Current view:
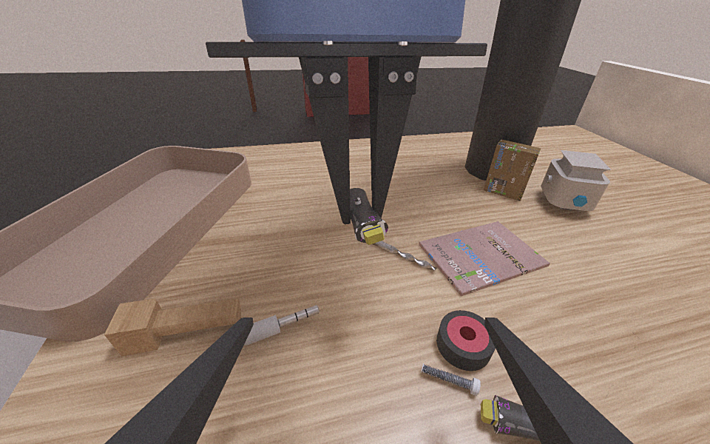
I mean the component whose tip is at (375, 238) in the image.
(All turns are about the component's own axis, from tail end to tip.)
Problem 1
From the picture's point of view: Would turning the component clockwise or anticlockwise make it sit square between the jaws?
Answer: clockwise
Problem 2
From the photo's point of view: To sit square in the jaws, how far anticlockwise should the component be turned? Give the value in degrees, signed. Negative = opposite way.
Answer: -11
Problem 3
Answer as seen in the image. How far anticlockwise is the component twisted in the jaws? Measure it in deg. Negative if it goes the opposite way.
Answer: 11
